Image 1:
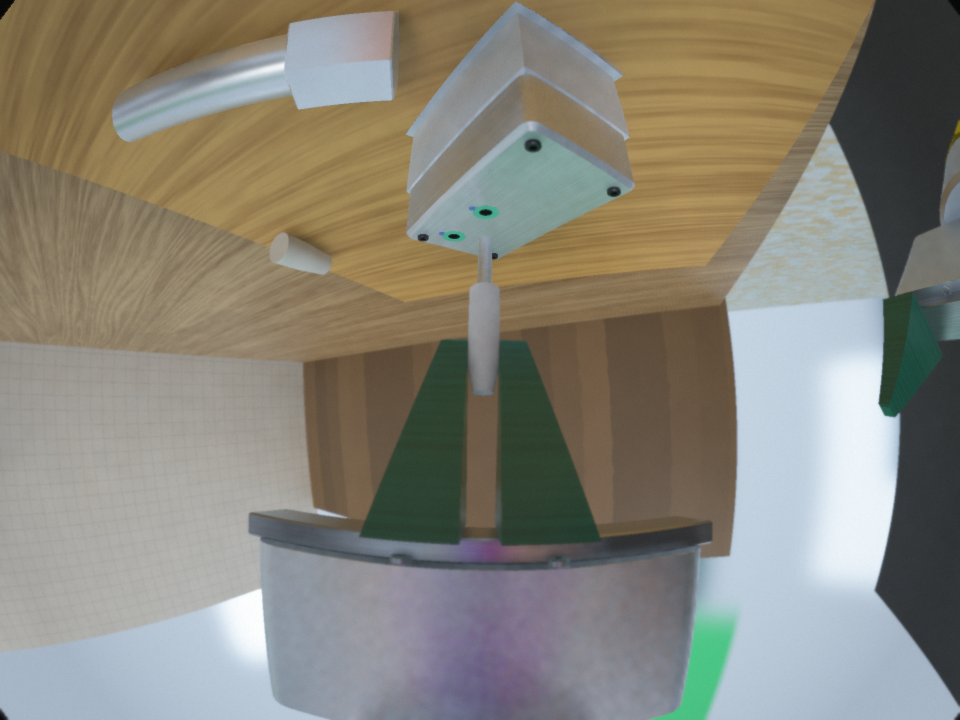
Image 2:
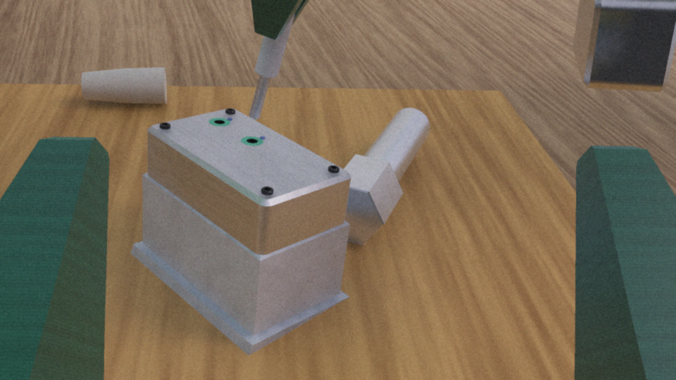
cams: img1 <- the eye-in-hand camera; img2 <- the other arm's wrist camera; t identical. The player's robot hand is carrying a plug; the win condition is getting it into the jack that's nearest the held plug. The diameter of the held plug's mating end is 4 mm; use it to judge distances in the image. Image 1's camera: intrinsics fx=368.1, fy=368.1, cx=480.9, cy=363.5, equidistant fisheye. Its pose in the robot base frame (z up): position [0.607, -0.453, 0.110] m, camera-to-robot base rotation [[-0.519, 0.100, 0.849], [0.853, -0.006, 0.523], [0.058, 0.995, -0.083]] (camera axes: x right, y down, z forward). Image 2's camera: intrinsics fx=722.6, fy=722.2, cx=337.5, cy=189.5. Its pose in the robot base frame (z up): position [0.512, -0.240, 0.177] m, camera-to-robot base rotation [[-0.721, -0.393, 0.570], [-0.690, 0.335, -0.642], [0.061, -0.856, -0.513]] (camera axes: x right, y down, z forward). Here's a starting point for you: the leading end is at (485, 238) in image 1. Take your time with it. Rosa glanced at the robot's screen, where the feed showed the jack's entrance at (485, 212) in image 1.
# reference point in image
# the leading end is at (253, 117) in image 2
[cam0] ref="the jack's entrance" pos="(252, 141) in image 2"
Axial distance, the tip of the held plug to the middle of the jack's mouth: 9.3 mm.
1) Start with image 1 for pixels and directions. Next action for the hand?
Swing the plug's tail end 11° away from the camera, pivoting on its leading end. Then guide it straight in.

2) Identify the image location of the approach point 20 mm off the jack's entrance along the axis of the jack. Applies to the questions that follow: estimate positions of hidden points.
(485, 271)

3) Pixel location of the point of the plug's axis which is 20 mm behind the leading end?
(484, 296)

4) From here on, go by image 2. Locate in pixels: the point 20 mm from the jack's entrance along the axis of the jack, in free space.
(255, 89)

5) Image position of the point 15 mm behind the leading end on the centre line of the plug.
(264, 80)

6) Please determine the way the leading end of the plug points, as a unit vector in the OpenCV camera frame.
[-0.30, 0.83, 0.47]

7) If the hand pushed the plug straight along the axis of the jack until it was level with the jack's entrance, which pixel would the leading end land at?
(252, 141)

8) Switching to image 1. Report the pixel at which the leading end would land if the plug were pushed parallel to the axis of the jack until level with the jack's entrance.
(485, 212)

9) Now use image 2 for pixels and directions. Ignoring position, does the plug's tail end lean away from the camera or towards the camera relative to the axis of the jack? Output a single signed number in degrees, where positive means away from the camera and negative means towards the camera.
-3

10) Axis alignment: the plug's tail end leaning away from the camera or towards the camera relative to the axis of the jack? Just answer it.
Towards
